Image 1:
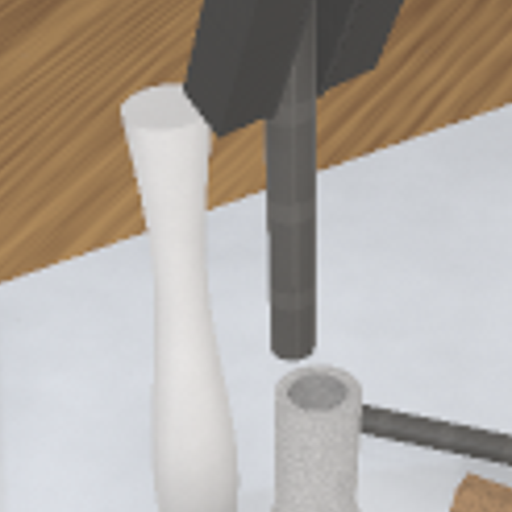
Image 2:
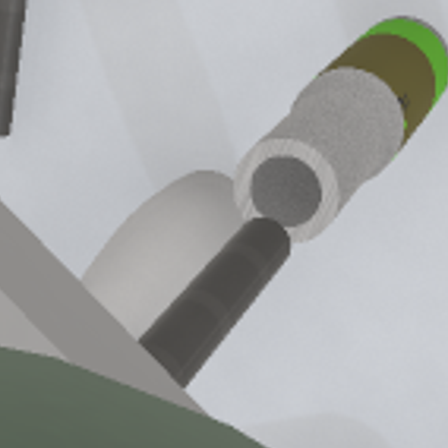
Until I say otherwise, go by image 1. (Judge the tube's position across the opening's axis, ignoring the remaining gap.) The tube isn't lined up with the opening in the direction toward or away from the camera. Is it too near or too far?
Too far
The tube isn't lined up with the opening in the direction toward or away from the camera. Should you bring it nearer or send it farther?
Nearer
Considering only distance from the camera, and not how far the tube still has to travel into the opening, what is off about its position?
It is too far from the camera
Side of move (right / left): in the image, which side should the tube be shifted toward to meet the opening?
Right
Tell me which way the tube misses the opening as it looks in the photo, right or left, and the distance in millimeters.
Left, 5.3 millimeters
